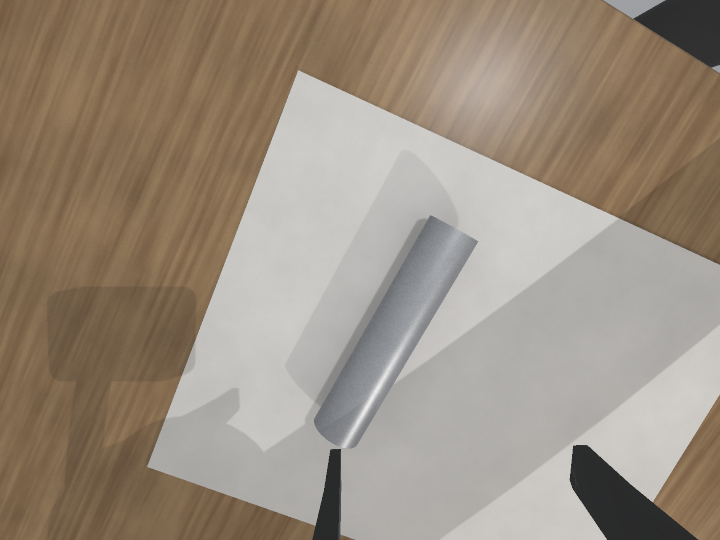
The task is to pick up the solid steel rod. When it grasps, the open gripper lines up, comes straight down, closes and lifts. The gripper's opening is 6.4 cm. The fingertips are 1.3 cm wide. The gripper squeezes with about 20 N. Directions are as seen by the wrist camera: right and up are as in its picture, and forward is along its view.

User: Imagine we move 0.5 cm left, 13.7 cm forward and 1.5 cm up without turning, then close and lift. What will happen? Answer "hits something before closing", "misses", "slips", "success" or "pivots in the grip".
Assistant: slips
